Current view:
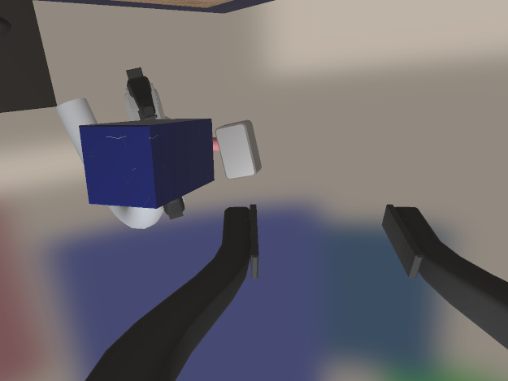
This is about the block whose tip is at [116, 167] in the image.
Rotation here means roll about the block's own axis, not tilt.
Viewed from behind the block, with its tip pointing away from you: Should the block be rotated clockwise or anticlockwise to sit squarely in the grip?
Clockwise
